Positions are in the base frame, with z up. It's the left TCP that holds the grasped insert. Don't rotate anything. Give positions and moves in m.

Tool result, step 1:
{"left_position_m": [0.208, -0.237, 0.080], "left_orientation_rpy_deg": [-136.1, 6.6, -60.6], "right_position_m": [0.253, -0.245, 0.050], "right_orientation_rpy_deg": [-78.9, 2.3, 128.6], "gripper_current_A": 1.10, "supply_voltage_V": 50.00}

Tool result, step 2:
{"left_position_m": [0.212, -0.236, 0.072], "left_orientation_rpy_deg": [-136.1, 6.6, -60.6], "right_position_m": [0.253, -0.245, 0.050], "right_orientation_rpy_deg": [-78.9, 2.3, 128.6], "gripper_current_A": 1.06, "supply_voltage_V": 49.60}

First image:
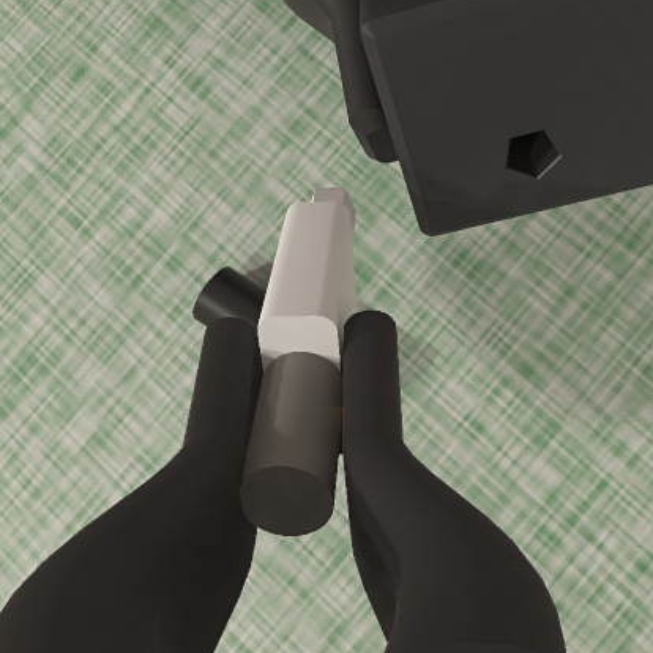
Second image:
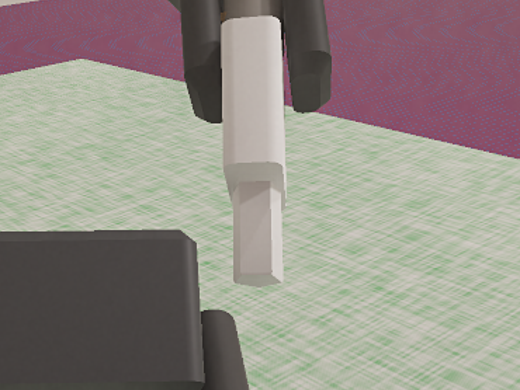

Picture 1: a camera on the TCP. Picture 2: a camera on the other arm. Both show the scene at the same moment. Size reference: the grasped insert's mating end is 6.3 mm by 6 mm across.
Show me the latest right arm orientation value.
[-78.9, 2.3, 128.6]
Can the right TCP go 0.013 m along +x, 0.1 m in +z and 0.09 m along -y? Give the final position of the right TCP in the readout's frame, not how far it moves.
[0.266, -0.335, 0.150]
